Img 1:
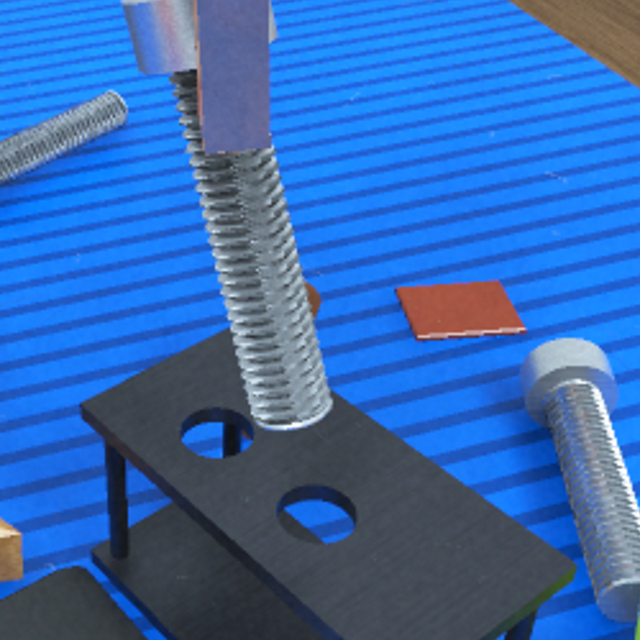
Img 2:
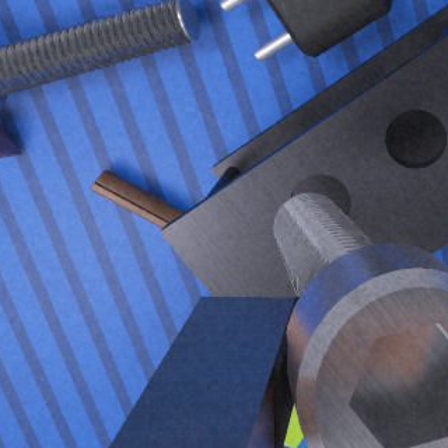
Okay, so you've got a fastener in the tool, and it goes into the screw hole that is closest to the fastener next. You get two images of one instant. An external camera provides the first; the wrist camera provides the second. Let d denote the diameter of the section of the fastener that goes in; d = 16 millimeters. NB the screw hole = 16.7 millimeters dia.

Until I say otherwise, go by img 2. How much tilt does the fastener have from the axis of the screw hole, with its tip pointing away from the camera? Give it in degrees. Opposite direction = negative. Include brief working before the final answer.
Tip at (307, 225)
50 mm back along its center line: (349, 289)
If it were straight, that would be at (263, 361)
The difference has a component of 81.1 px towards the camera
At about 5.68 px/mm, that's 81.1 / 5.68 = 14.3 mm
Its rear end leans asin(14.3 / 50) = 17° that way, so its tip points away from the camera
Answer: 17
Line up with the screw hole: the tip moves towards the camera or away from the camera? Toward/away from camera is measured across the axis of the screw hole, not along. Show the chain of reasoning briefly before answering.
Img 2: tip at (307, 225), screw hole at (320, 202)
Img 1: tip at (292, 412), screw hole at (316, 513)
Let g be the gap along the axis, d the offset away from img 2's camera, and s the offset to the right in img 2
s ≈ -1.5 mm
In img 2 it looks 5.7 mm out along the axis: 0.4 g + 0.91 d + 0.01 s = 5.7
In img 1 it looks 18.8 mm out along the axis: 0.69 g - 0.06 d + 0.72 s = 18.8
Solving: g = 28.3 mm, d = -6.1 mm
Answer: away
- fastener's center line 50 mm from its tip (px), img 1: (235, 170)
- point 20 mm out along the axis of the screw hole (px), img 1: (323, 443)
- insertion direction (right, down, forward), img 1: [0.04, 0.80, 0.60]
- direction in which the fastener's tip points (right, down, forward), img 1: [0.26, 0.90, 0.34]
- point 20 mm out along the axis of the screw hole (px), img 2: (310, 235)
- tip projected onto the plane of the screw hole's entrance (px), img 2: (321, 181)
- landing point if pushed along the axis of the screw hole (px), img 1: (285, 513)
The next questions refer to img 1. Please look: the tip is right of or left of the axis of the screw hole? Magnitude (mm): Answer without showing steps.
left, 6.3 mm
